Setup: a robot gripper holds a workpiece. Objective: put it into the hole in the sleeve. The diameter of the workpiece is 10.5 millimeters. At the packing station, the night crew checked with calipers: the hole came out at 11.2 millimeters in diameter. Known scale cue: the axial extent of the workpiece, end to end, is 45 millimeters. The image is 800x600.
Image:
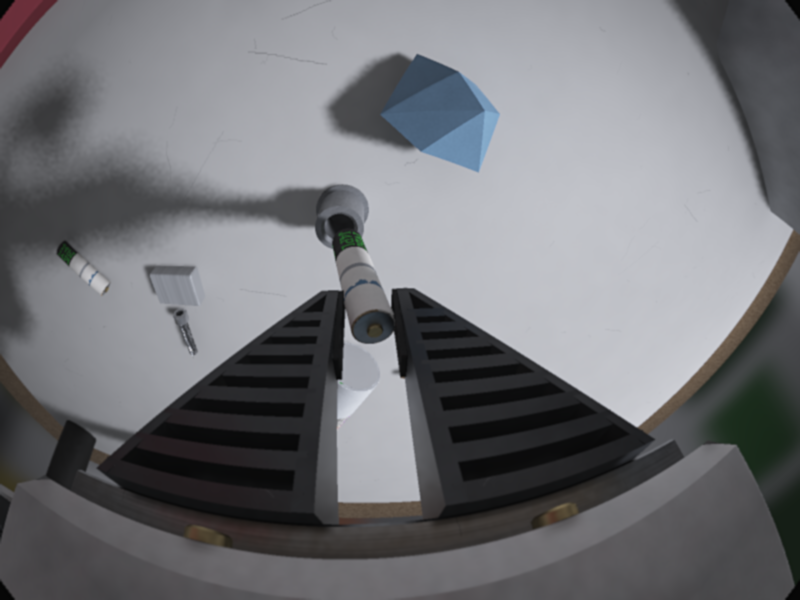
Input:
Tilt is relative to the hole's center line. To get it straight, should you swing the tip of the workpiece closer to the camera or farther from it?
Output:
closer
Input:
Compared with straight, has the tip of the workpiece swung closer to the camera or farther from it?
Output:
farther
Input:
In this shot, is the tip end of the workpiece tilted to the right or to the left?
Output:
It's tilted to the left.
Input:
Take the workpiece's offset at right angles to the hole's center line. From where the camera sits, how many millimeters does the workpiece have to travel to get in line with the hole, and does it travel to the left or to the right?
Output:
3 mm, to the left
